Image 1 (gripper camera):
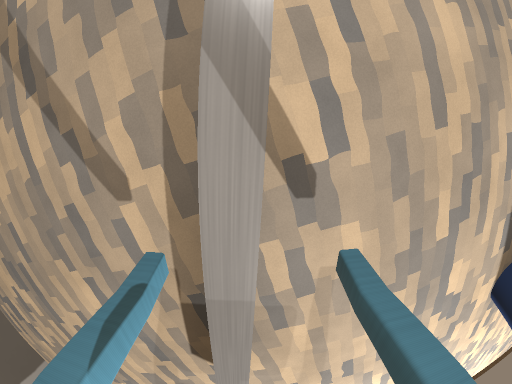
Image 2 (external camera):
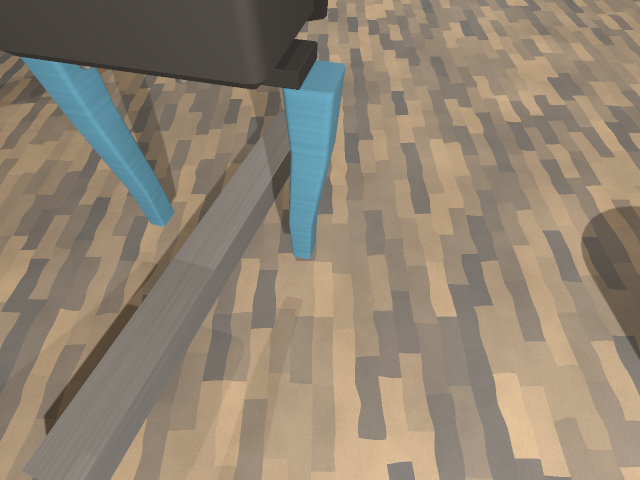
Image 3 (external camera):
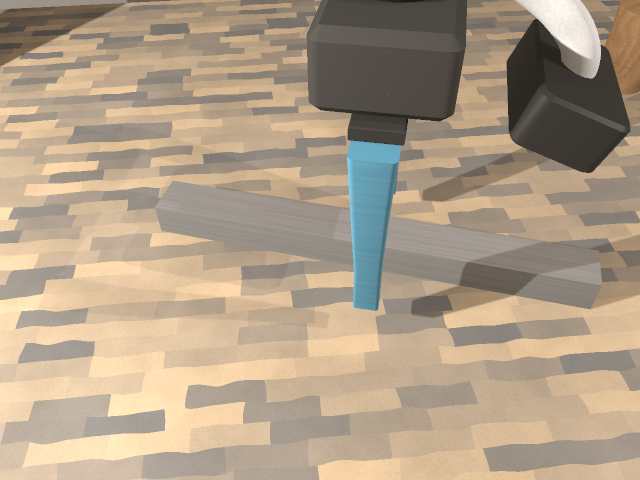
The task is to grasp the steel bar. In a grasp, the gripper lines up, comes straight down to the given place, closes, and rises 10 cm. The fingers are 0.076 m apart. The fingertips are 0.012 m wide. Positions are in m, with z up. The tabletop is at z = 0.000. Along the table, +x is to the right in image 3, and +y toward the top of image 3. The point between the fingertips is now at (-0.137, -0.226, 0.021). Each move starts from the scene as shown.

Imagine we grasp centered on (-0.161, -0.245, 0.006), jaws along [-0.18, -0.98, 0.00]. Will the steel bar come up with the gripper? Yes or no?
No

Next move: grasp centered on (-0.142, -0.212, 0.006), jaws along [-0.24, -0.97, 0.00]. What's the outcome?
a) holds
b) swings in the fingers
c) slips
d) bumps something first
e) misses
a

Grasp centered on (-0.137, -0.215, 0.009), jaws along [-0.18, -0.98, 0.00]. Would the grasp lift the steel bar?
Yes.

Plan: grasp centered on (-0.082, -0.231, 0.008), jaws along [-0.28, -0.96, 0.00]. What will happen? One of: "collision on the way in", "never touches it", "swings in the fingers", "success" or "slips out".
swings in the fingers

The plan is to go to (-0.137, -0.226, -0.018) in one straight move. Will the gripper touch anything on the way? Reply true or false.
true

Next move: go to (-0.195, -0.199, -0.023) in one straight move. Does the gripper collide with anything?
Yes

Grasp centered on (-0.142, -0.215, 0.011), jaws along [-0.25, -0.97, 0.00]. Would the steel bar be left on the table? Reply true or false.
false

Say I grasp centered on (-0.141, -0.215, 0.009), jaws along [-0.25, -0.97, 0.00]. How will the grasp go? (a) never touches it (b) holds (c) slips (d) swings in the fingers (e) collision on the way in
b

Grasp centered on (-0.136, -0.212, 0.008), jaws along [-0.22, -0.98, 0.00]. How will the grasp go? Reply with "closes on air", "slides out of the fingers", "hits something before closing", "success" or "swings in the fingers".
success

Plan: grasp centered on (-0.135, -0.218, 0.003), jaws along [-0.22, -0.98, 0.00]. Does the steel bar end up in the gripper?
Yes
